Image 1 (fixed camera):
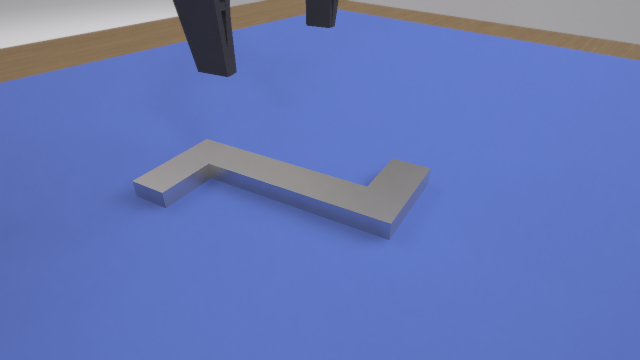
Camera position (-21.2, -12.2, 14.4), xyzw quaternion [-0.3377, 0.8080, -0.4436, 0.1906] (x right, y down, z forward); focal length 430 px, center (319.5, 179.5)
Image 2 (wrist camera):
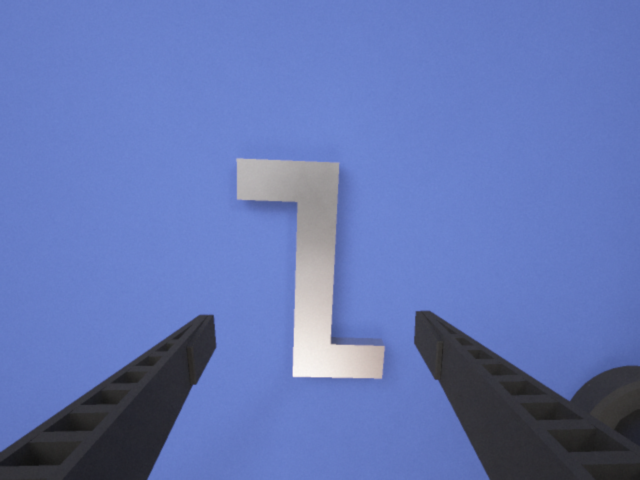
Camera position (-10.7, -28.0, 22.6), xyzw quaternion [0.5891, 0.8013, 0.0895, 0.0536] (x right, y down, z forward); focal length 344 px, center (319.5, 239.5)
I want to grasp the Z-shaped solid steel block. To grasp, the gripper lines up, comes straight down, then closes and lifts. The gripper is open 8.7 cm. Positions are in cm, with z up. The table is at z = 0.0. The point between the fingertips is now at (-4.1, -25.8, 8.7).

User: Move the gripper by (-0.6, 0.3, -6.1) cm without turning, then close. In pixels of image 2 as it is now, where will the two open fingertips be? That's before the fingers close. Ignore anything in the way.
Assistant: (250, 276) and (392, 274)

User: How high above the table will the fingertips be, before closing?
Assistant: 2.6 cm

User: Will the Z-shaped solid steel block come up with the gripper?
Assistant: No.

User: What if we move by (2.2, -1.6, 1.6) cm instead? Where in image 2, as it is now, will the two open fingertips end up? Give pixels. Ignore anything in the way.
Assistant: (152, 387) and (369, 383)

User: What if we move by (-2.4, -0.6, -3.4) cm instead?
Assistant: (234, 255) and (401, 252)

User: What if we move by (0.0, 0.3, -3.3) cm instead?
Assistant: (238, 303) and (402, 300)
